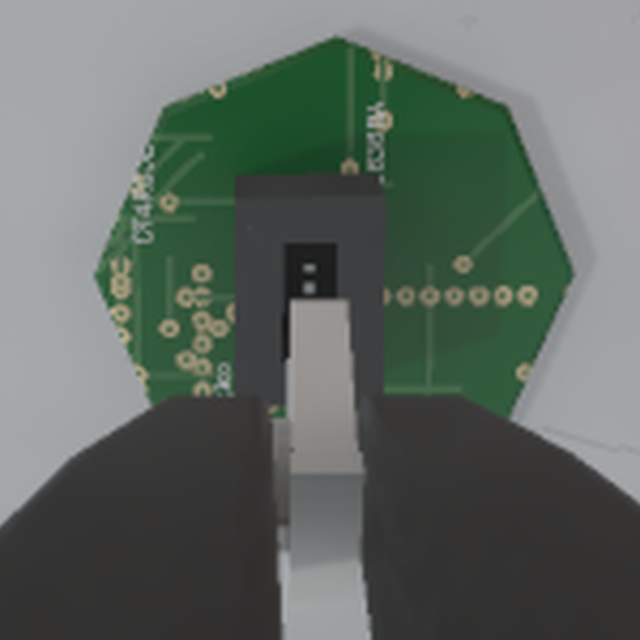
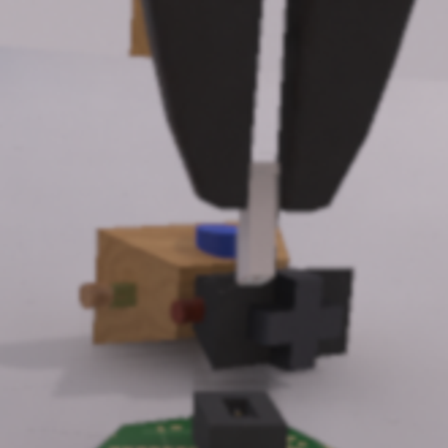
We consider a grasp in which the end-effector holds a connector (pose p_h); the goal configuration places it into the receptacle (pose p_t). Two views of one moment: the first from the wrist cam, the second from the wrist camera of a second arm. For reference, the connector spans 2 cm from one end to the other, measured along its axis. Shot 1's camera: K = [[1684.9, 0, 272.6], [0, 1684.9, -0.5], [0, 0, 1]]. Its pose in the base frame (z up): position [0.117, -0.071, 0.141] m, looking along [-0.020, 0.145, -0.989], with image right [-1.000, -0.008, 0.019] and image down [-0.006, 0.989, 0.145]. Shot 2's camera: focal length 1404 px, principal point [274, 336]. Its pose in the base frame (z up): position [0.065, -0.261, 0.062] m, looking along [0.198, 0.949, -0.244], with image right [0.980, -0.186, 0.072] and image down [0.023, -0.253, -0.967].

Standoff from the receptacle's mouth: 24.8 mm
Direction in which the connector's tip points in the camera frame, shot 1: [-0.01, -0.47, 0.88]
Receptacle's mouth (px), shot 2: [239, 407]
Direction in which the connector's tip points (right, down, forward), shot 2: [-0.01, 1.00, -0.09]
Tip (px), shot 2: [255, 280]
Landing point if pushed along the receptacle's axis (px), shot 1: [305, 260]

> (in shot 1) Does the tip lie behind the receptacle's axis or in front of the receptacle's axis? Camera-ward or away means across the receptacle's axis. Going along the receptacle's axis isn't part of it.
In front

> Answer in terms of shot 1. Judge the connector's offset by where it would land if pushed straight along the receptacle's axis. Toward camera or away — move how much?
4.2 mm away from the camera.
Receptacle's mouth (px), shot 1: [309, 303]
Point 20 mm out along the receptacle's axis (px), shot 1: [319, 380]
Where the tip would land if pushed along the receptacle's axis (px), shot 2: [246, 414]
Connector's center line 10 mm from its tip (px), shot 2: [256, 223]

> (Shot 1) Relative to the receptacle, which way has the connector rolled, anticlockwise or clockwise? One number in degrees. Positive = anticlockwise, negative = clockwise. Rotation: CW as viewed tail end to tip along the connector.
0

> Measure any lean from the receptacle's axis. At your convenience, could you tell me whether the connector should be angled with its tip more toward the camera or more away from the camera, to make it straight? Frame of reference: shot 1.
Away

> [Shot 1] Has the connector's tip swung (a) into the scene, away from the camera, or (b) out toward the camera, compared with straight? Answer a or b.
b
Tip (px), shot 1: [317, 353]
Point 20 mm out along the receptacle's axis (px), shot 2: [247, 301]
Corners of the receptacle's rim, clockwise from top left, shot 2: [220, 398], [248, 398], [259, 417], [231, 417]
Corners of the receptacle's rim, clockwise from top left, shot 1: [282, 243], [337, 243], [336, 361], [282, 362]

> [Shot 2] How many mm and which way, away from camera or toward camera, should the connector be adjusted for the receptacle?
4.0 mm away from the camera.

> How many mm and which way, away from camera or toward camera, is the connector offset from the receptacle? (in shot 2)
4.0 mm toward the camera.
